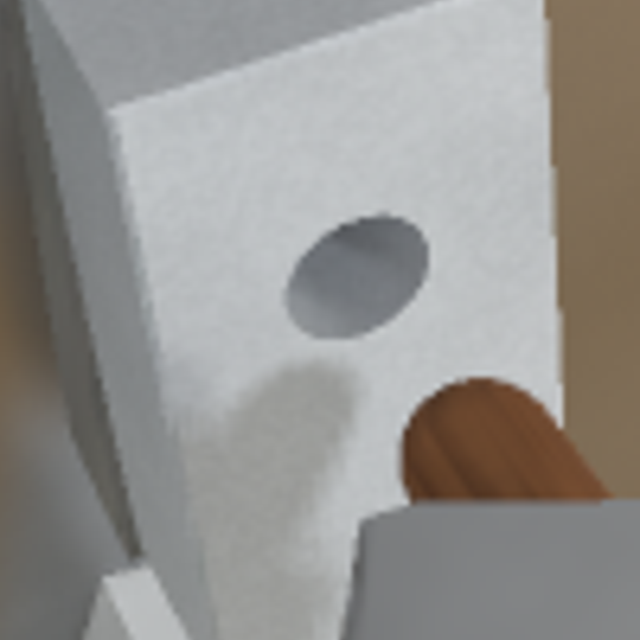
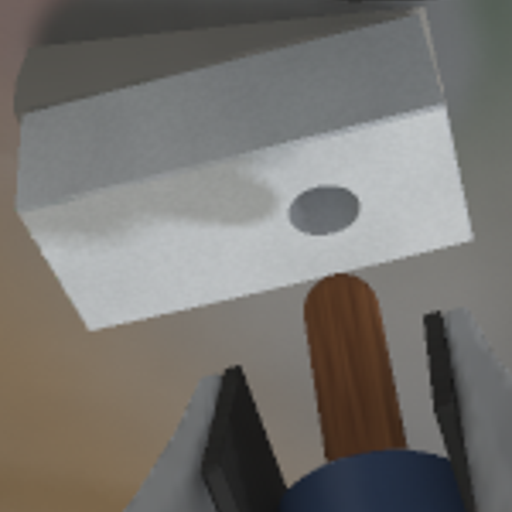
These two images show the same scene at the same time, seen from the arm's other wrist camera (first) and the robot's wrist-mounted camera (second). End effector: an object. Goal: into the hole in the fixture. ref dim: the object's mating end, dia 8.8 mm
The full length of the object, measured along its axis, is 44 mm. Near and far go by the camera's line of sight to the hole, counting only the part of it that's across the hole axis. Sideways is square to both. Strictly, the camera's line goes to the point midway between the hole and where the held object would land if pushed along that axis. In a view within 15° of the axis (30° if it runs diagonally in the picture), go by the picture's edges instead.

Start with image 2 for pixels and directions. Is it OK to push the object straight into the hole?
Yes. It's lined up and straight, so slide it straight in.
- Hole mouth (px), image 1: (358, 279)
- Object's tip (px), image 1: (445, 408)
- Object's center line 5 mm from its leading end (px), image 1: (487, 468)
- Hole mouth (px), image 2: (324, 211)
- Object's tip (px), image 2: (336, 282)
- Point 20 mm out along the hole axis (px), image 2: (346, 339)
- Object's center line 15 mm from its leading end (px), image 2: (354, 386)
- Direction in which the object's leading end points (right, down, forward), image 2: [-0.16, -0.66, 0.73]
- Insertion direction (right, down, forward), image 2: [-0.16, -0.67, 0.73]
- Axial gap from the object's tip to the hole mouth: 11.6 mm
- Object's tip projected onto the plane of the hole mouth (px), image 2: (324, 210)
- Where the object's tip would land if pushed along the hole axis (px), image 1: (357, 279)
